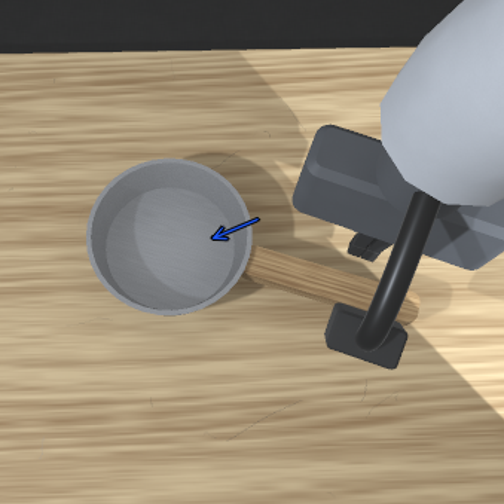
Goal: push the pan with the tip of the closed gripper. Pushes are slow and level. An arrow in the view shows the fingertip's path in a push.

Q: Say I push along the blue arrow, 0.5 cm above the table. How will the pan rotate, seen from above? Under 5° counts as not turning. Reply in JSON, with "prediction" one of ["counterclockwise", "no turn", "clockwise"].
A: {"prediction": "no turn"}
